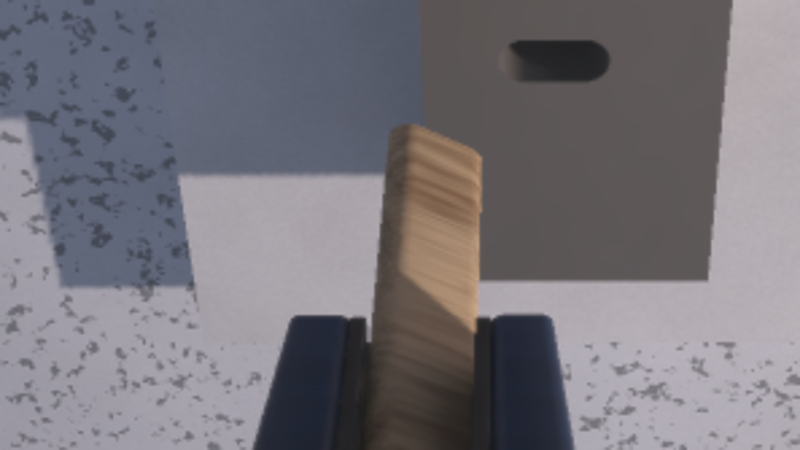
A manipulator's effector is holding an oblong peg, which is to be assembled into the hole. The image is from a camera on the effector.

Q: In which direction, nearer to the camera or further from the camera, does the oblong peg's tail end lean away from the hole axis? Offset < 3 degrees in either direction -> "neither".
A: Further

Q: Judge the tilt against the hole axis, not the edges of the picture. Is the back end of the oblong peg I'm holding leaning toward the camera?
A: No.

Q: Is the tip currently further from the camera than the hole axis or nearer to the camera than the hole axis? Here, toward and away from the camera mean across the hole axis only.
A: Further

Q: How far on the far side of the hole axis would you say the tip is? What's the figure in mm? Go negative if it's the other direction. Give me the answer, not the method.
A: 5.2

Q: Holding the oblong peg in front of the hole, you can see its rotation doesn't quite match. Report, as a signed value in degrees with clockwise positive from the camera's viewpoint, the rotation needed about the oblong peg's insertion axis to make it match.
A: -32 degrees
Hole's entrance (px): (554, 61)
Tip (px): (434, 150)
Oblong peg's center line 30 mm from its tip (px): (421, 386)
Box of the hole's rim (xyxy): [499, 39, 609, 82]
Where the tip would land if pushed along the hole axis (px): (438, 95)
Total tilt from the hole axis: 4 degrees
